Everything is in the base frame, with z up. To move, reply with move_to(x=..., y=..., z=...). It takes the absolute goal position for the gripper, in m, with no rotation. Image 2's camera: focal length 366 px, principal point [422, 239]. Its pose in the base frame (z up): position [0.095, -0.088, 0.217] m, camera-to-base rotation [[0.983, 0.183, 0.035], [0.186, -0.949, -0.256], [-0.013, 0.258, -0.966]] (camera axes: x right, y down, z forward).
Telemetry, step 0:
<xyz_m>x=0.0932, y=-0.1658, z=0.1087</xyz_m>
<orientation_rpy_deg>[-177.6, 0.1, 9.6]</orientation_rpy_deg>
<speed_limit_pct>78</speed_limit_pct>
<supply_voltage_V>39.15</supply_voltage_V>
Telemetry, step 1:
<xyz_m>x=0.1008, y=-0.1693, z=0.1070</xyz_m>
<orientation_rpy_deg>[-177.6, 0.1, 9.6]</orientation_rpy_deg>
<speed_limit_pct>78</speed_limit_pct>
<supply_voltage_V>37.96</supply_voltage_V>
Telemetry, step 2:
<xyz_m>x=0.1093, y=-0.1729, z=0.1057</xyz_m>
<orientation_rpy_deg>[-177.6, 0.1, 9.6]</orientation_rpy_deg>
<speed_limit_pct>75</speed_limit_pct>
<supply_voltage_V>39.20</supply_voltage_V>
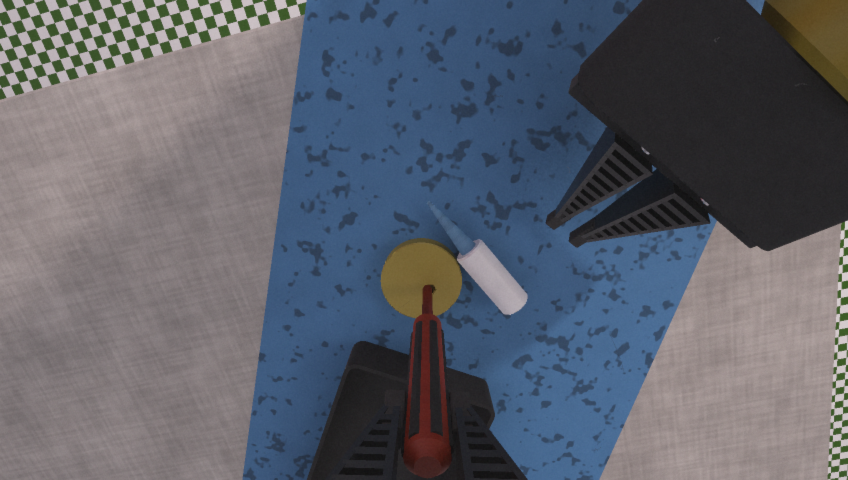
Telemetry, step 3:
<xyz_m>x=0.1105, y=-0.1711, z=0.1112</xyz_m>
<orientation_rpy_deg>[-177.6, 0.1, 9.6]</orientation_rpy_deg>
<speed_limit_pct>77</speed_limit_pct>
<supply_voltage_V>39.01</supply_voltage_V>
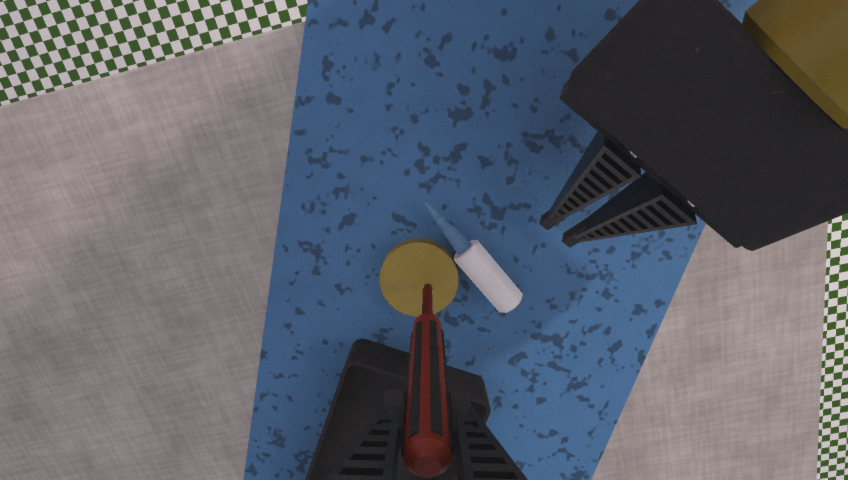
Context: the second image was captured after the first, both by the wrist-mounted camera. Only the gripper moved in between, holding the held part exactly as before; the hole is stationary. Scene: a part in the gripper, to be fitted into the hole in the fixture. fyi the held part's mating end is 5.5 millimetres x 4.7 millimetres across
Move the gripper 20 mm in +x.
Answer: move_to(x=0.1305, y=-0.1711, z=0.1112)
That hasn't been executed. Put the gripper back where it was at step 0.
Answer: move_to(x=0.0932, y=-0.1658, z=0.1087)
